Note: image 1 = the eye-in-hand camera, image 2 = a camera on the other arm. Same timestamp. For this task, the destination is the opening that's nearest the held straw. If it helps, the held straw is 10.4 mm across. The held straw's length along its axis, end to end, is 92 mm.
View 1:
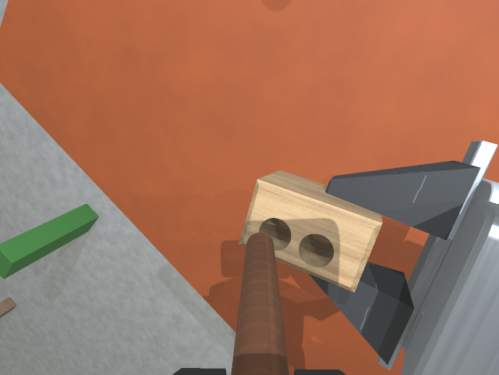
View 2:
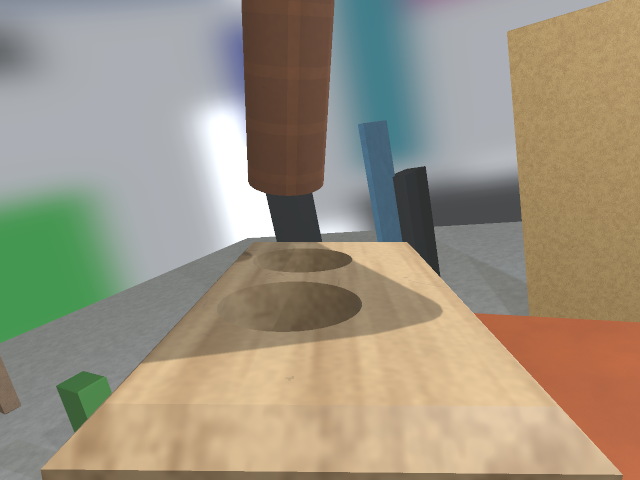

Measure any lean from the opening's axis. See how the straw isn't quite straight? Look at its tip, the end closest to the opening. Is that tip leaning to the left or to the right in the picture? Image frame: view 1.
Left
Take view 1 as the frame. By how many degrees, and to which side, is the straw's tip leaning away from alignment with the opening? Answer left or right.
18 degrees, left
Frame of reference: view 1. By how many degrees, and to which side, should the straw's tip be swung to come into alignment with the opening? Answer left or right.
18 degrees, right
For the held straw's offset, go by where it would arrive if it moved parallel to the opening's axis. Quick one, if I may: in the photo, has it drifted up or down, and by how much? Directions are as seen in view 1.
Down, 1.6 mm
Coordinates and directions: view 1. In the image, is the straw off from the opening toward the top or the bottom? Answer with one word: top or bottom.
bottom
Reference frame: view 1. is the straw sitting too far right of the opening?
no
